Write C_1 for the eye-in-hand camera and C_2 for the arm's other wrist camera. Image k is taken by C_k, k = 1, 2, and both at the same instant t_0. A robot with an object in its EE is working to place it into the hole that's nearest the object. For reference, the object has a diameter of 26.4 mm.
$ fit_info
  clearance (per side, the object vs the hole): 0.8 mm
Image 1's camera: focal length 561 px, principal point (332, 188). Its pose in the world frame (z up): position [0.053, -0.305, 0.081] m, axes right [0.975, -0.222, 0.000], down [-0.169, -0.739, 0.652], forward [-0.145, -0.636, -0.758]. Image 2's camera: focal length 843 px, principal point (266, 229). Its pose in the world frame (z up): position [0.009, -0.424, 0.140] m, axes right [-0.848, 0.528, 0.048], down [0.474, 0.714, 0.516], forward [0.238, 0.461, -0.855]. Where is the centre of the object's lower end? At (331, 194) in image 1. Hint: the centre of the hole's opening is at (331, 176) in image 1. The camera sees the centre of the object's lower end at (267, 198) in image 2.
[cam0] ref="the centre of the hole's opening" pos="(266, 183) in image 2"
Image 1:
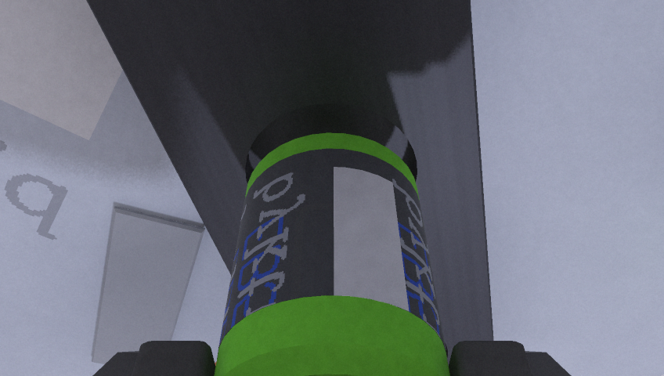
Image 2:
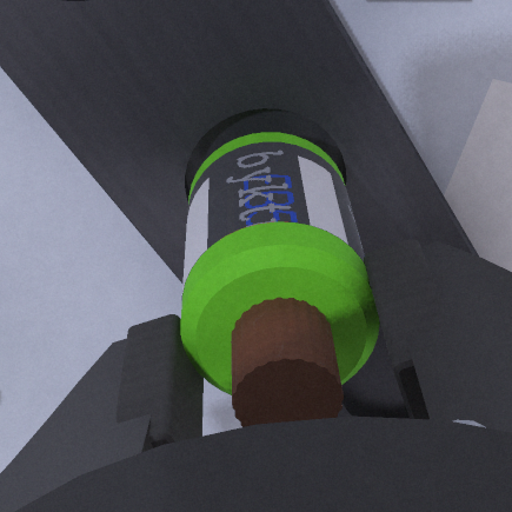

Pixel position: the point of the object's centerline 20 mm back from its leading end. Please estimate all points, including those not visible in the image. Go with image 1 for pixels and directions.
(331, 296)
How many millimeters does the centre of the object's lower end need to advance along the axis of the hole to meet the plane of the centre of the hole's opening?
4.8 mm
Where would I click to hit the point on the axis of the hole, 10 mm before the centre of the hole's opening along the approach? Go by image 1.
(331, 219)
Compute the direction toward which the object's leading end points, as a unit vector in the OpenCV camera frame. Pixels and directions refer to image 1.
[0.00, -0.66, 0.76]
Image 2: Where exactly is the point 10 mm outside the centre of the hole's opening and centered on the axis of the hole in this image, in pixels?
(268, 212)
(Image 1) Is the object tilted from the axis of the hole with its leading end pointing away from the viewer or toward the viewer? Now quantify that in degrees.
Toward, 0.2°
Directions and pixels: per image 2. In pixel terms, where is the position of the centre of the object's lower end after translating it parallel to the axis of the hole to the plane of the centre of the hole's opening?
(266, 185)
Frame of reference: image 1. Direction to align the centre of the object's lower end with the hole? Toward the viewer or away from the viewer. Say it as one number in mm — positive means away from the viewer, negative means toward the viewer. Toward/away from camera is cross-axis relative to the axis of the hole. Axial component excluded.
0.3
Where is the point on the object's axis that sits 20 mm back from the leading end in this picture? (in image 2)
(274, 263)
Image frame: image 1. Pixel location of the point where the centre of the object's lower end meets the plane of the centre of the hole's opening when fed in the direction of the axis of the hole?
(331, 174)
